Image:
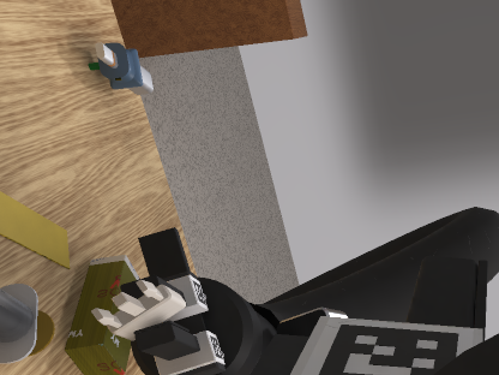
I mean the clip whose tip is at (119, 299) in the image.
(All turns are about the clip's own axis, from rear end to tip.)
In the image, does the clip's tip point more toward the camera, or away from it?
toward
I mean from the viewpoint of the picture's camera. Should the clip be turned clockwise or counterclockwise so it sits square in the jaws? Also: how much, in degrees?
clockwise, 17.3°
